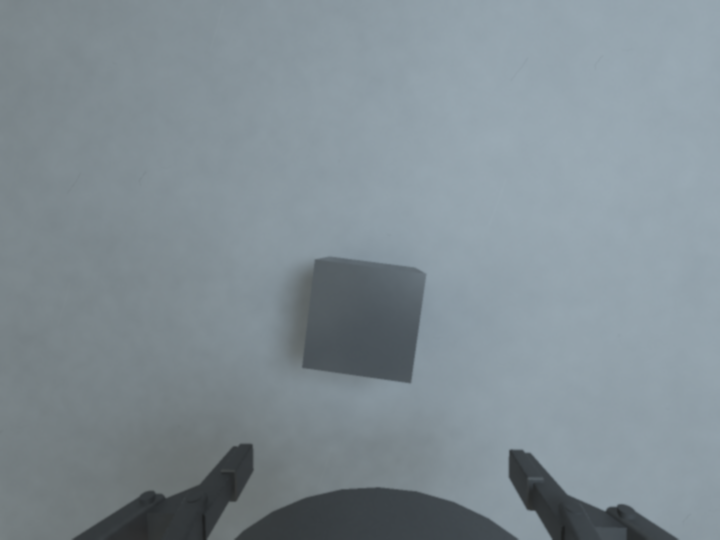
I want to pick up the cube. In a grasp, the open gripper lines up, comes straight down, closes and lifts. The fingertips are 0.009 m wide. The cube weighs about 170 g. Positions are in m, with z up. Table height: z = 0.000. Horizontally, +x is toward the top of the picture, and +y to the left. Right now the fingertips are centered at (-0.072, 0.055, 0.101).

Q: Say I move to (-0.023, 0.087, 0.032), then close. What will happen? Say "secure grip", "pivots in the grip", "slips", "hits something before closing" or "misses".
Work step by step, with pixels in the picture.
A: Open fingertips: (238, 308) and (410, 309)
Their height above the table: 0.032 m
Way in: a finger hits the cube at (416, 307).
Answer: hits something before closing

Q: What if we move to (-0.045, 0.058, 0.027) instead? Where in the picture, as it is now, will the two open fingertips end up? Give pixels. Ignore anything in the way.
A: (288, 343) and (459, 344)

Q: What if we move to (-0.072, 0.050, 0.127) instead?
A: (242, 501) and (551, 510)

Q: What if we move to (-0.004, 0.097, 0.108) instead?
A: (136, 292) and (402, 292)

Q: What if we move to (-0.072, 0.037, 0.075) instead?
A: (309, 426) and (527, 430)

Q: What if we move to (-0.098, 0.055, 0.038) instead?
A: (291, 437) and (467, 441)

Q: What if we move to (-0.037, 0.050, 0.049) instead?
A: (293, 341) and (484, 342)

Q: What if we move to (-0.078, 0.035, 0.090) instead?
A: (306, 457) and (545, 463)
